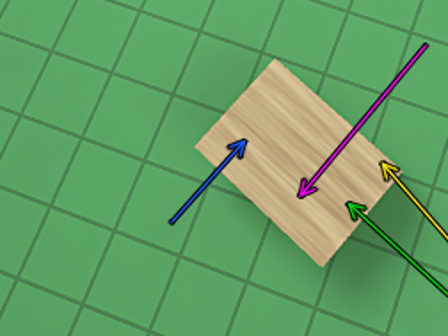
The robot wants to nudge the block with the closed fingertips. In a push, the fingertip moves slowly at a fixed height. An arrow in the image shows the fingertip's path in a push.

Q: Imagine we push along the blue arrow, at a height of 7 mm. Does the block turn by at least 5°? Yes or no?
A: Yes
